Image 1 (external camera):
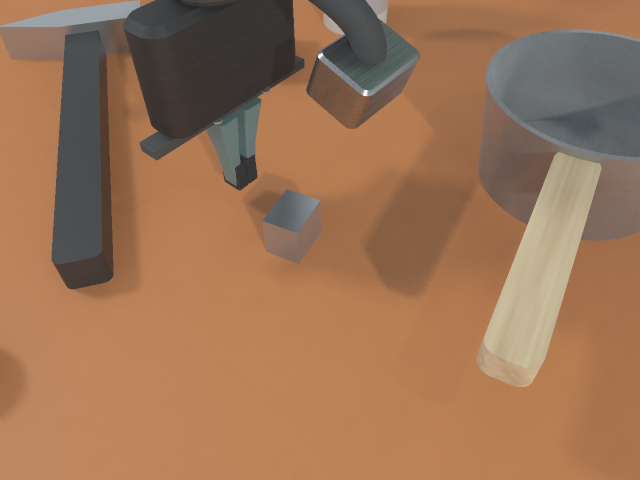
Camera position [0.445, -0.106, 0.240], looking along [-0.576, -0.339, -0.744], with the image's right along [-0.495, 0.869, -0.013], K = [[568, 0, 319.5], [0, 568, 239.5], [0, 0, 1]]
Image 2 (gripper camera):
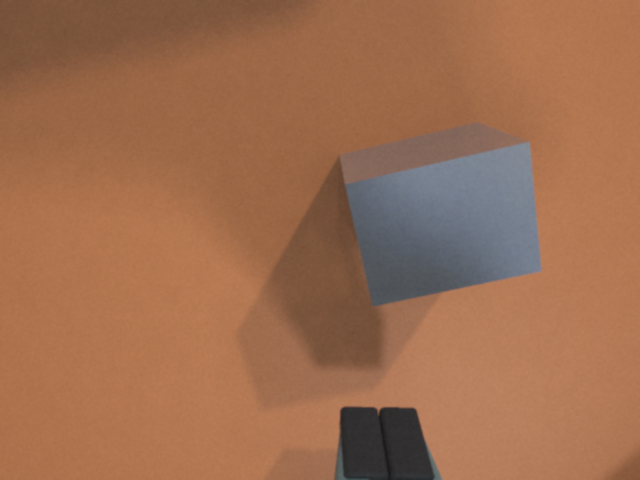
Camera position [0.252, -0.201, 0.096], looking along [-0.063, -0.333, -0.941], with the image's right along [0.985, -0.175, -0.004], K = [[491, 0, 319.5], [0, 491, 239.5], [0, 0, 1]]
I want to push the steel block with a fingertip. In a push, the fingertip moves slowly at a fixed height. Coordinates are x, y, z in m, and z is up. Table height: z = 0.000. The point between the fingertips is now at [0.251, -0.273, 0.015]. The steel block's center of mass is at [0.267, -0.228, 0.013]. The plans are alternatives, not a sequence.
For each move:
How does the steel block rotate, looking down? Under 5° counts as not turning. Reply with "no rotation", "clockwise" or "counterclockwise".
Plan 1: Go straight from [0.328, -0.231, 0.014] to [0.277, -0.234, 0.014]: clockwise
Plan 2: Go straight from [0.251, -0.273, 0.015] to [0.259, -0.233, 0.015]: clockwise
